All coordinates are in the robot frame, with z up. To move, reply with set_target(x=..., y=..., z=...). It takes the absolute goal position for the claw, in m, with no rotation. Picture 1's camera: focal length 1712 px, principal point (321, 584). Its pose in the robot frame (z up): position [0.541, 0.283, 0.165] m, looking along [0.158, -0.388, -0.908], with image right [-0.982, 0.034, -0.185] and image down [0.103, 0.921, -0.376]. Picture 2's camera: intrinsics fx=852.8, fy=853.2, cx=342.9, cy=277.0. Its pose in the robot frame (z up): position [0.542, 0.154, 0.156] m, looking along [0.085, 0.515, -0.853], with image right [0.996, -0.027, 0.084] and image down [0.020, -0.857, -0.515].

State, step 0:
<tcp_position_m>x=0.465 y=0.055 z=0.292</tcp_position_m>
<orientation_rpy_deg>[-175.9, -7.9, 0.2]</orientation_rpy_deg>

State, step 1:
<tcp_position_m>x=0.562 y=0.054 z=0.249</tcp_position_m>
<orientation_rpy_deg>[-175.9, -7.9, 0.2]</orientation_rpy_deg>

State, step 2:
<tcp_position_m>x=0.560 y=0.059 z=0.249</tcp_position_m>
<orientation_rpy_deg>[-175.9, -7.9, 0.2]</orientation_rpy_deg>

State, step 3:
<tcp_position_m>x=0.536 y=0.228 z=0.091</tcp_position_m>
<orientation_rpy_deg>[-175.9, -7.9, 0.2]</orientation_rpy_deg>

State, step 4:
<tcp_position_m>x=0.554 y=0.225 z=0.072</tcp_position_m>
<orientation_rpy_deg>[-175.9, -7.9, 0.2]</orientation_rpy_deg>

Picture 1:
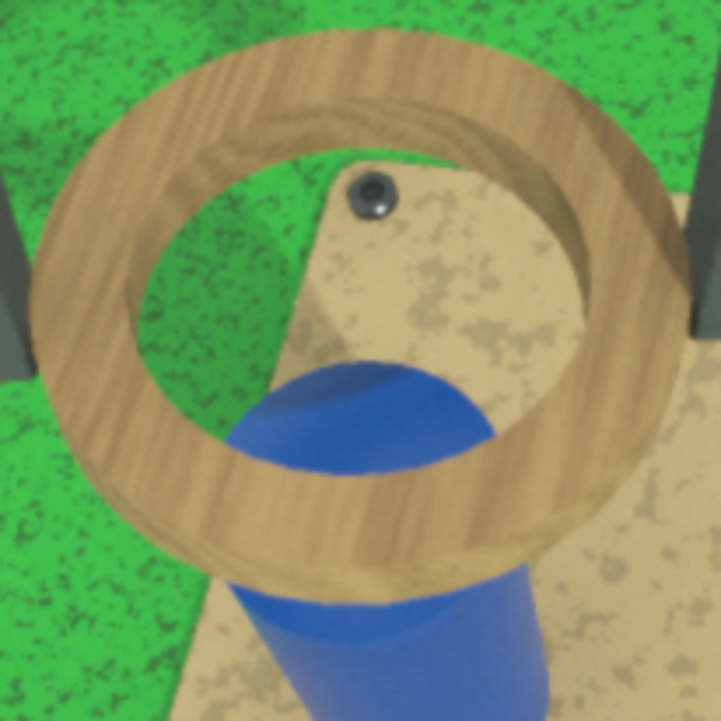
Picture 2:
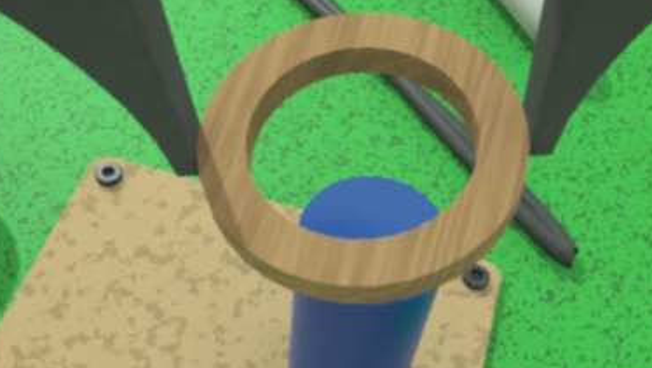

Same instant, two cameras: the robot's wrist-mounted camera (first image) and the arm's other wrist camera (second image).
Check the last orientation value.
[-175.9, -7.9, 0.2]

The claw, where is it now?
x=0.554 y=0.225 z=0.072

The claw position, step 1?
x=0.562 y=0.054 z=0.249

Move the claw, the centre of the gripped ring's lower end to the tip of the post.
set_target(x=0.558, y=0.227, z=0.051)
